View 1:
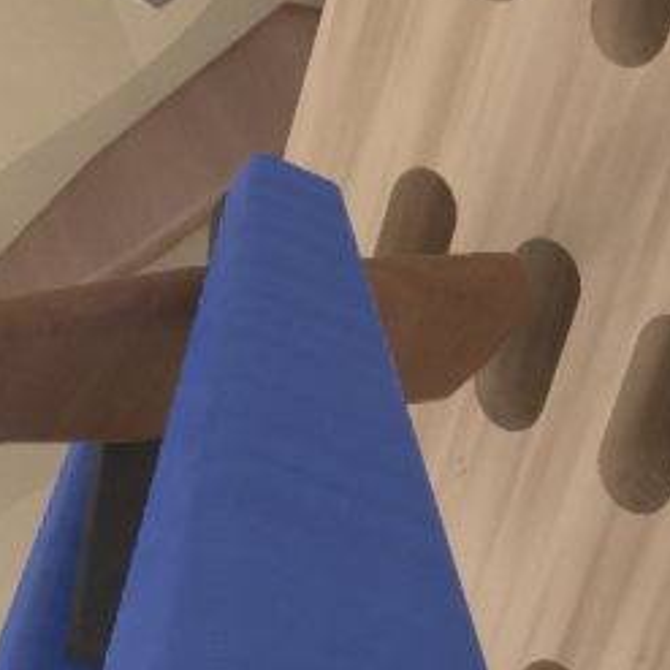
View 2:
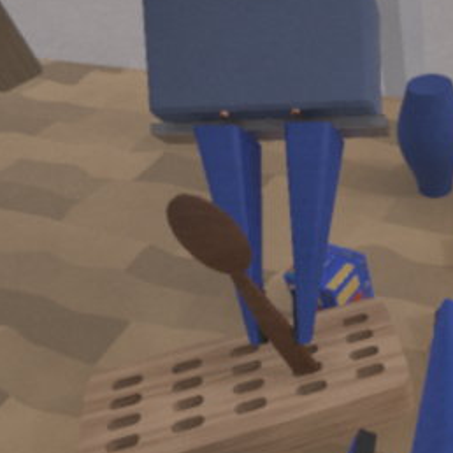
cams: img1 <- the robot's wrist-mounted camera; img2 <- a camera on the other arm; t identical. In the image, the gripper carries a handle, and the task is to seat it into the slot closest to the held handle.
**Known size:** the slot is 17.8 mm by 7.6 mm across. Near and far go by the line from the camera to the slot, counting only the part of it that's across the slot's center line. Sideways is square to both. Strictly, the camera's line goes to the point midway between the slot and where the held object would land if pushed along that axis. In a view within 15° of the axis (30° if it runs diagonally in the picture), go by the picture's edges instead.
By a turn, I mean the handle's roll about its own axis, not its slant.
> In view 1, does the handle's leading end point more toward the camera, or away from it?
away
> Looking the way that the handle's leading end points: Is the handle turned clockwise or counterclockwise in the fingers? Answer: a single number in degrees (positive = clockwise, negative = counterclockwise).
-4
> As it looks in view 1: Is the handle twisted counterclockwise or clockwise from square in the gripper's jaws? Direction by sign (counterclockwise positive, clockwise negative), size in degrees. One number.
4
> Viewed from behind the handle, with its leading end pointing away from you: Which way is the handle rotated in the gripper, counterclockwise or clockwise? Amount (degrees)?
counterclockwise, 4°
